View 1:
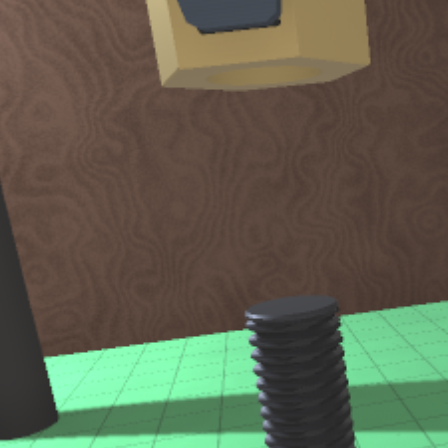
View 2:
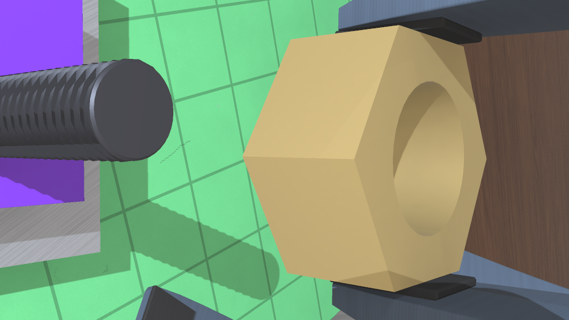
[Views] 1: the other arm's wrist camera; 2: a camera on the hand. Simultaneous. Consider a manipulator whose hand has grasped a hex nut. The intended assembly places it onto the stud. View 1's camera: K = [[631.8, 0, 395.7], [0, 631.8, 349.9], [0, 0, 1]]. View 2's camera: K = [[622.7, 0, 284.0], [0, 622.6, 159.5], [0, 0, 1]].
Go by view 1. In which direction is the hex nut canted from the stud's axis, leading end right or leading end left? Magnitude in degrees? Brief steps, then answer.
Leading end at (265, 76)
10 mm back along its center line: (256, 12)
If it were straight, that would be at (256, 12)
The difference has a component of 0.0 px left
At about 5.98 px/mm, that's 0.0 / 5.98 = 0.0 mm
Its tail end leans asin(0.0 / 10) = 0° that way
Answer: 0°
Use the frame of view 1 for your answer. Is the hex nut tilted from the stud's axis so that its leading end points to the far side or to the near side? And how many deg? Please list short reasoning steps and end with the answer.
If it were straight, the hex nut would be seen about 98° from end-on
It's seen about 98° from end-on
Its tail end leans 98 - 98 = 0°
Answer: 0°
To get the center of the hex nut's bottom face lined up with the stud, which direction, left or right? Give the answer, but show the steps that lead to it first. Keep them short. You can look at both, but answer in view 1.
Leading end at (265, 76), stud at (291, 304)
Gap along the axis ≈ 42.3 mm
Pushed straight on, it lands at (297, 312)
Its miss has a component of 4.9 px right
Scale that way ≈ 5.08 px/mm
Offset = 4.9 / 5.08 = 1.0 mm
Answer: Left
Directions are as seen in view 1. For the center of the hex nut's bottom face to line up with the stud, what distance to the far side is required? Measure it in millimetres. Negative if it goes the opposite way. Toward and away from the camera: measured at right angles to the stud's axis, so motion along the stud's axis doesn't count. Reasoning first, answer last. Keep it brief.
View 1: leading end at (265, 76), stud at (291, 304)
View 2: leading end at (326, 156), stud at (135, 110)
Let g be the gap along the axis, d the offset away from view 1's camera, and s the offset to the right in view 1
s ≈ 1.0 mm
In view 1 it looks 39.8 mm out along the axis: 0.98 g + 0.2 d = 39.8
In view 2 it looks 8.2 mm across the axis (down is positive): -0.99 d - 0.13 s = 8.2
Solving: g = 42.3 mm, d = -8.4 mm
Answer: 8.4
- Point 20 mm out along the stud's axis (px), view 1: (277, 205)
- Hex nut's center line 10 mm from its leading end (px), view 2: (385, 157)
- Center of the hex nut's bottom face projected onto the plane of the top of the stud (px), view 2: (147, 152)
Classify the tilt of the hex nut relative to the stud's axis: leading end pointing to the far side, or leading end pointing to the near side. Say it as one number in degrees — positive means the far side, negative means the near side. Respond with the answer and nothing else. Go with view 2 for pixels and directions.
0
